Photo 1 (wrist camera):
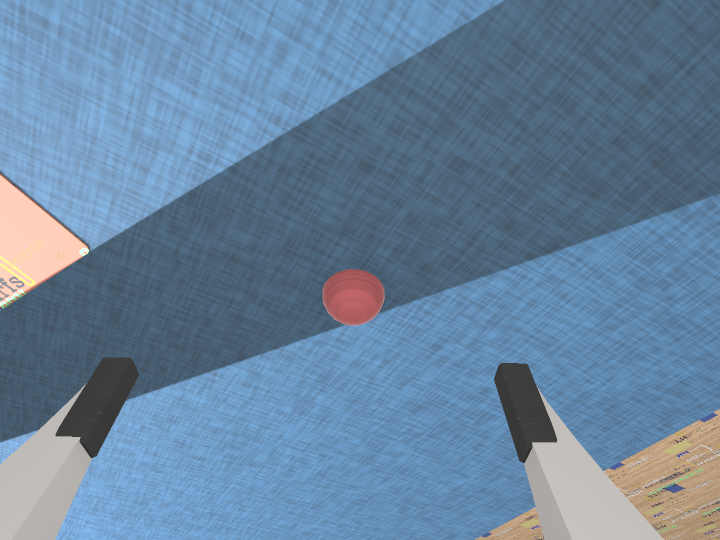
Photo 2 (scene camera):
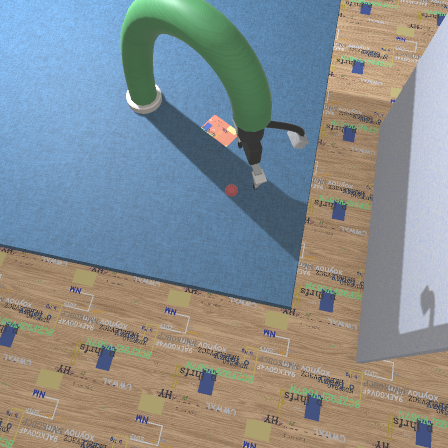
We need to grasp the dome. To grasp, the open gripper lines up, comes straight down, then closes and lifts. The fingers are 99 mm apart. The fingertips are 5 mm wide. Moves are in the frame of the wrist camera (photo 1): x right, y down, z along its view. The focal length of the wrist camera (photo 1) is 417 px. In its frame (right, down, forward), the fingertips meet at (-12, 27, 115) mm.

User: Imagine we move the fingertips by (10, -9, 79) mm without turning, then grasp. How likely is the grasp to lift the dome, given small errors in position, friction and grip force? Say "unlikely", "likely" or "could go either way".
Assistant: could go either way
